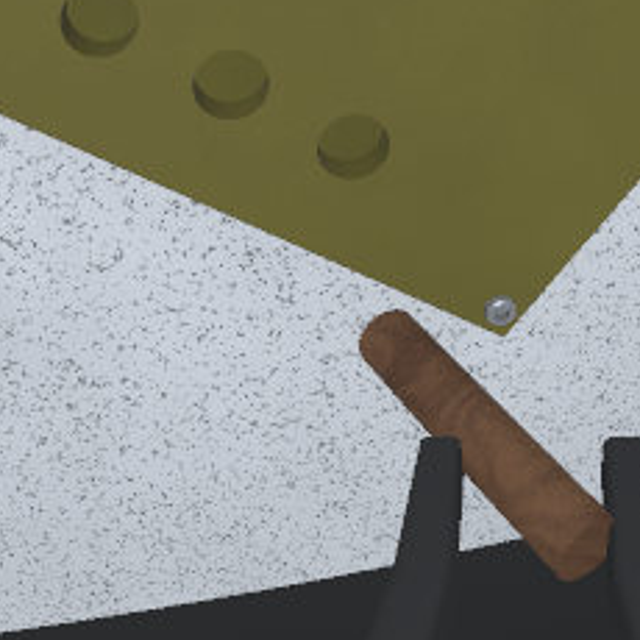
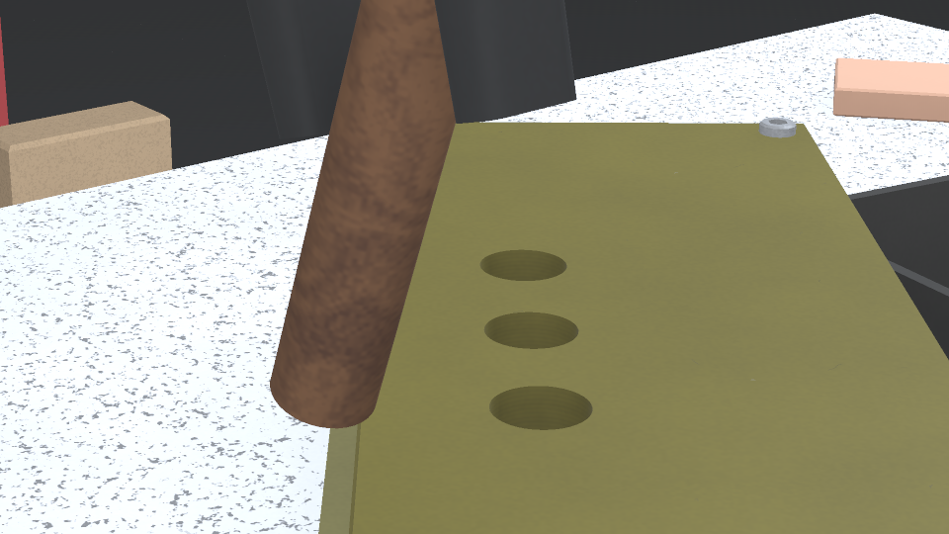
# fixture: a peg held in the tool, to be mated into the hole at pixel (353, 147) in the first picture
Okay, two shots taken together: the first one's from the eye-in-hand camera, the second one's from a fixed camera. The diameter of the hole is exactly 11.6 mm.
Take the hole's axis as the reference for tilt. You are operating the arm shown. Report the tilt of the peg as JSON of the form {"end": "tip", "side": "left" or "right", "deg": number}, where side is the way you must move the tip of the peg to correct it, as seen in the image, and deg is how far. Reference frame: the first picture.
{"end": "tip", "side": "right", "deg": 20}
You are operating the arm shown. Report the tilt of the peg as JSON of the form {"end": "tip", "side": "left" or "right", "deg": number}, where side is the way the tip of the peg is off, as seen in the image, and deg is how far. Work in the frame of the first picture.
{"end": "tip", "side": "left", "deg": 20}
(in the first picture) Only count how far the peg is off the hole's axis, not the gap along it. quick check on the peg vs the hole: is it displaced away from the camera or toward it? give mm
away from the camera, 30.5 mm
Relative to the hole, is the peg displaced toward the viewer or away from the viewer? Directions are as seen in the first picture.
Away from the viewer
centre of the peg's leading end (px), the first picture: [387, 337]
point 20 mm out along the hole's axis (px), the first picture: [371, 214]
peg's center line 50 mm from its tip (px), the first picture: [571, 531]
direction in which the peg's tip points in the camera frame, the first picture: [-0.59, -0.53, 0.60]
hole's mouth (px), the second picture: [540, 407]
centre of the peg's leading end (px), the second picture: [323, 391]
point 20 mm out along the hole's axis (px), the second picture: [545, 239]
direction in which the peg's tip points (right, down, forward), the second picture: [-0.24, 0.79, 0.57]
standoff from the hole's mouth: 11.1 mm
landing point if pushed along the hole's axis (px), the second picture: [325, 490]
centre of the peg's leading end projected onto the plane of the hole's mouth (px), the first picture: [376, 297]
